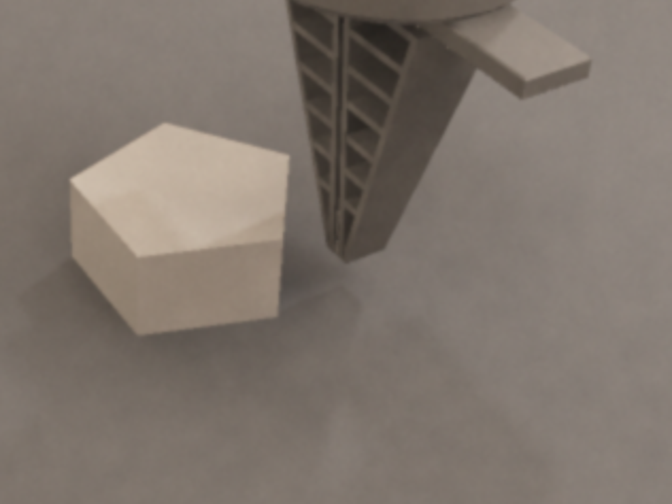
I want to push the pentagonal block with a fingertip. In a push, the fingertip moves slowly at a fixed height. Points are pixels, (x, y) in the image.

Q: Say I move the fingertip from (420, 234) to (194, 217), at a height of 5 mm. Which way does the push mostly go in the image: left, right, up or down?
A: left

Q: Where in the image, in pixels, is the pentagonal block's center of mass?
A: (187, 227)

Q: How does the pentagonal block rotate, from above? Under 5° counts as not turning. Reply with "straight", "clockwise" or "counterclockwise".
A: counterclockwise
